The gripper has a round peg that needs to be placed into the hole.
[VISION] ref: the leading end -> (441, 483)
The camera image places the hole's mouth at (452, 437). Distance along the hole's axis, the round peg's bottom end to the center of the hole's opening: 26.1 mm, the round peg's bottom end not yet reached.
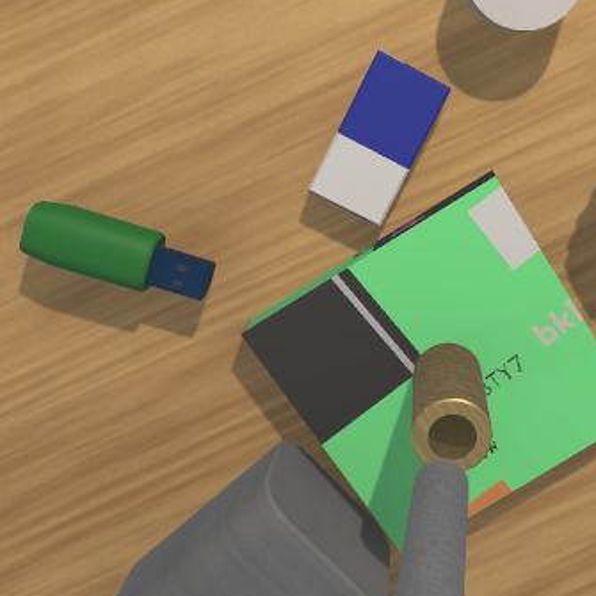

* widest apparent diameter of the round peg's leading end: 49 px
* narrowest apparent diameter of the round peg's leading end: 44 px
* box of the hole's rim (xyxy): [427, 414, 476, 459]
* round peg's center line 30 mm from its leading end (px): (430, 589)
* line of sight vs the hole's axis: 24°
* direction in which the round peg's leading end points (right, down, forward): [-0.02, -0.26, 0.97]
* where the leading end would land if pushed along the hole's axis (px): (438, 421)
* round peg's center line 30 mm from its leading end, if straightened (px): (446, 586)
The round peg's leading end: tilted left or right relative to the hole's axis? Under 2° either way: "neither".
right
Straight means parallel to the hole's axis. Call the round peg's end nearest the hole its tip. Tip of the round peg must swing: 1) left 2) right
1
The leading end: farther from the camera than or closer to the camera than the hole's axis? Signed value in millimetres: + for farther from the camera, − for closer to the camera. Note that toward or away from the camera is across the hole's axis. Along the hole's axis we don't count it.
-3
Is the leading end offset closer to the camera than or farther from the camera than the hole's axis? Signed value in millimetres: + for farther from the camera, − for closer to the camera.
-3
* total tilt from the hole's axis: 4°
